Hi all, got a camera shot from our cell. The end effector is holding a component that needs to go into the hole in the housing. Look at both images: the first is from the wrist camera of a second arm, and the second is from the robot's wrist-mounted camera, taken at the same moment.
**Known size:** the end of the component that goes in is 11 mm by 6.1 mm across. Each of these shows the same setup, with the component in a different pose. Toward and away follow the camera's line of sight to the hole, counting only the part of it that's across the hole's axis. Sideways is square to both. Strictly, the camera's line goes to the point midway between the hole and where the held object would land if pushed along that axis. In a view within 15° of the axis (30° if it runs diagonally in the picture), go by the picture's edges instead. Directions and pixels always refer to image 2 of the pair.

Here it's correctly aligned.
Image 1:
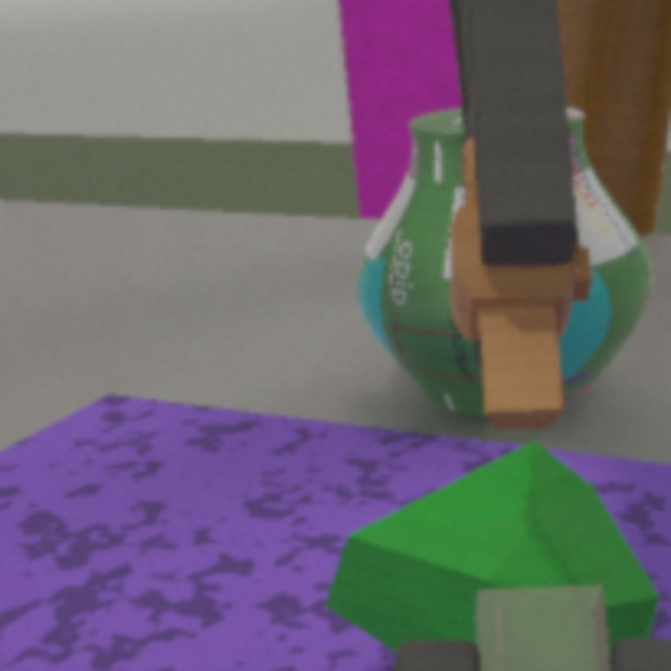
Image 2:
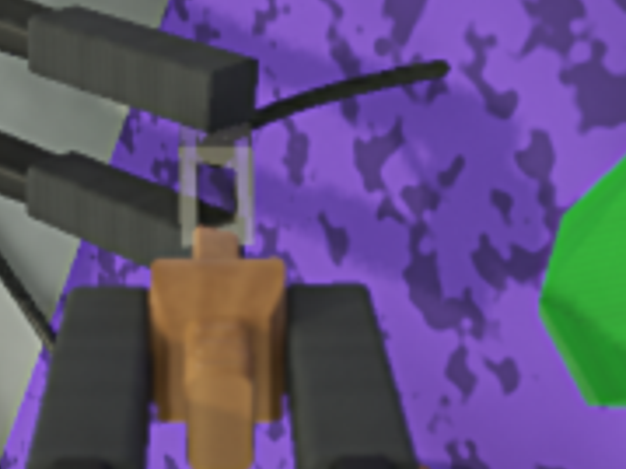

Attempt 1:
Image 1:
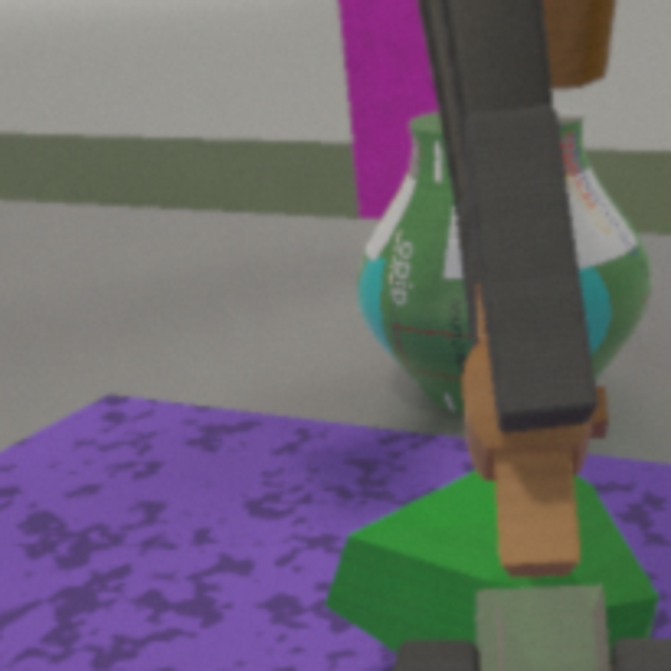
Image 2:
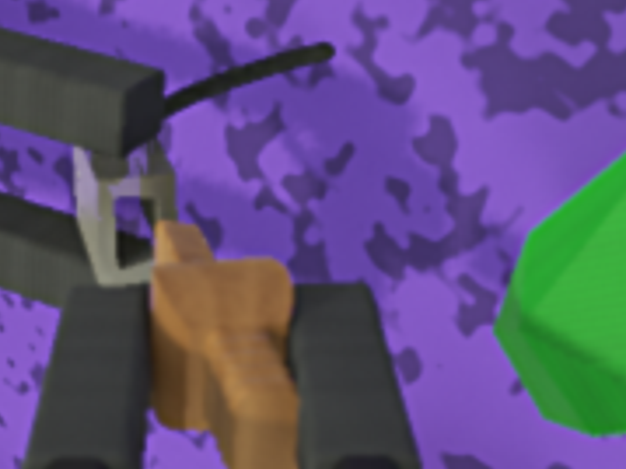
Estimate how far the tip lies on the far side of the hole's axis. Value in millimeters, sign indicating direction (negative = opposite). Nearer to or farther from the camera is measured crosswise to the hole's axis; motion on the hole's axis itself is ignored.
2.6
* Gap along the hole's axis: 6.1 mm

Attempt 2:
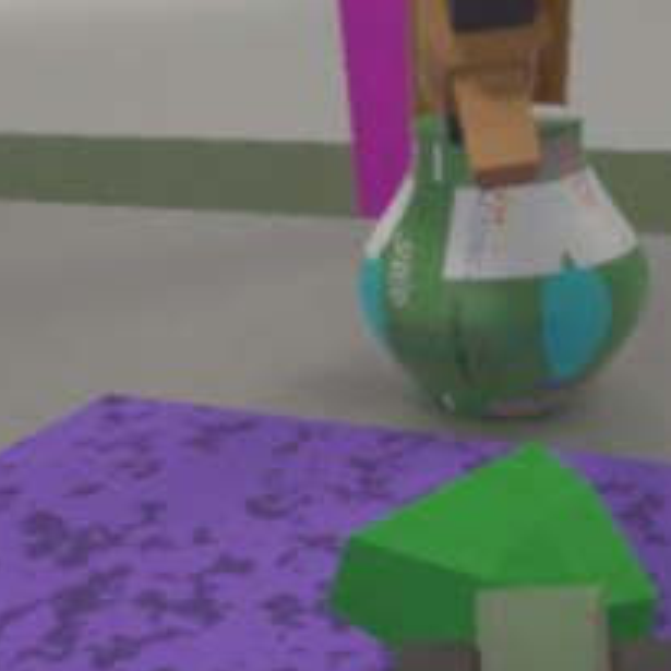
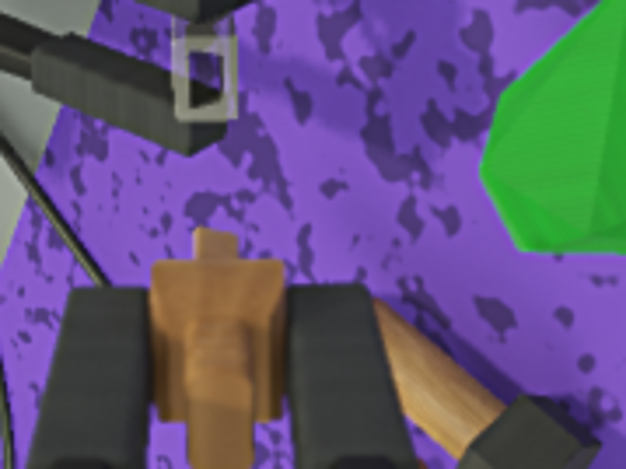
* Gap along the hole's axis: 67.9 mm

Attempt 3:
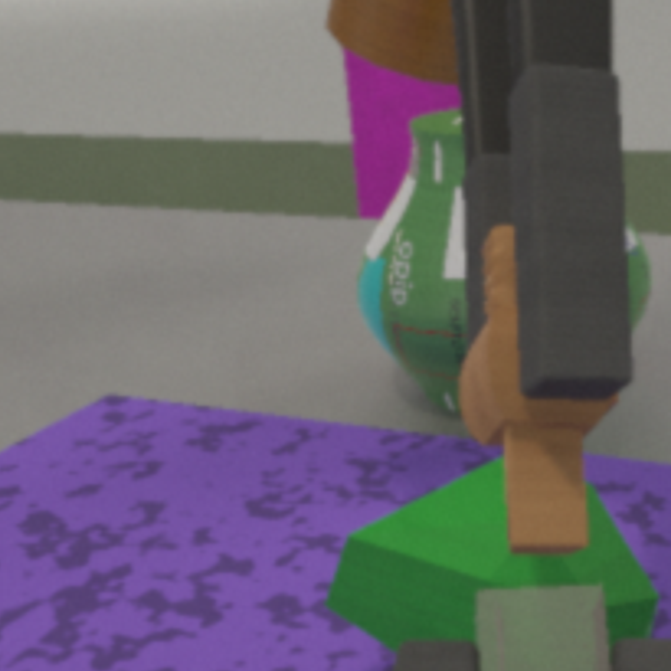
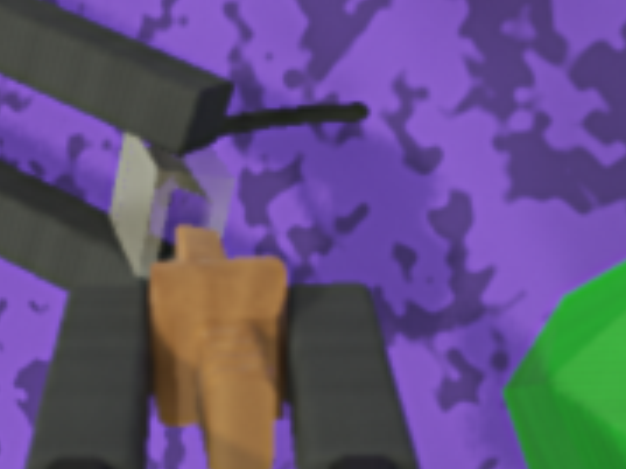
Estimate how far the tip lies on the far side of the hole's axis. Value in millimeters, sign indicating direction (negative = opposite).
1.6
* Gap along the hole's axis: 7.6 mm

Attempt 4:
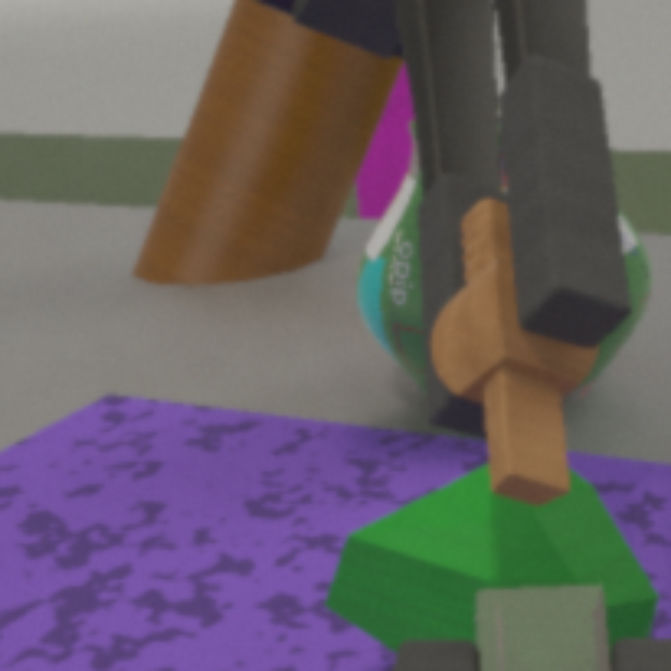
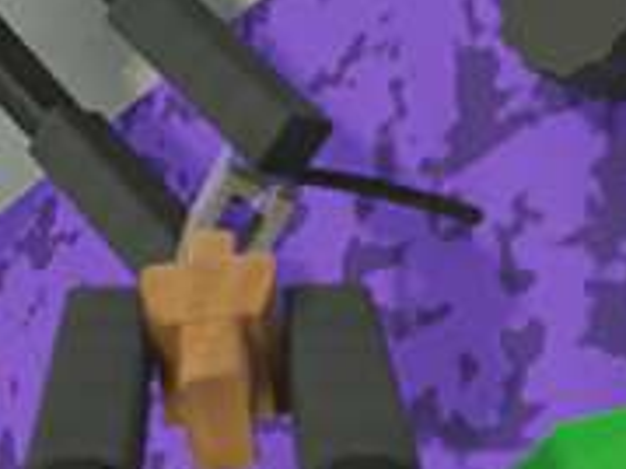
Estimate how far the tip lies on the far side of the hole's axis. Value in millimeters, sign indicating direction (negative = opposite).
-0.9
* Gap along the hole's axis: 15.4 mm

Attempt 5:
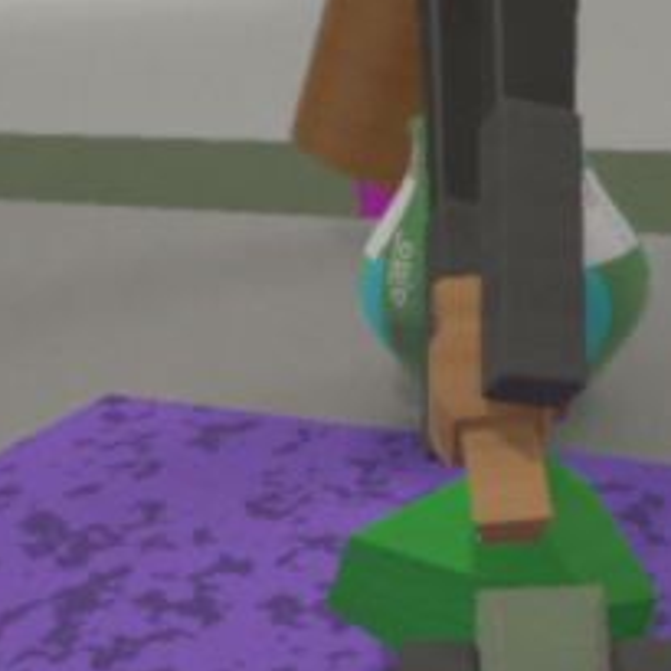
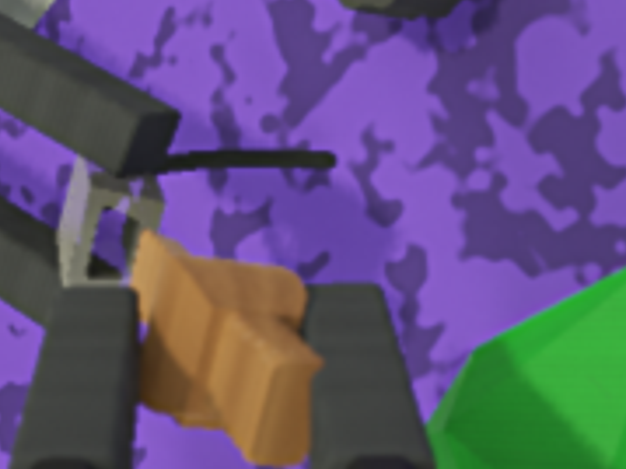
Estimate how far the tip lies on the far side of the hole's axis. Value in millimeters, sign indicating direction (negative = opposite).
-0.1
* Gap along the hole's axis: 11.9 mm
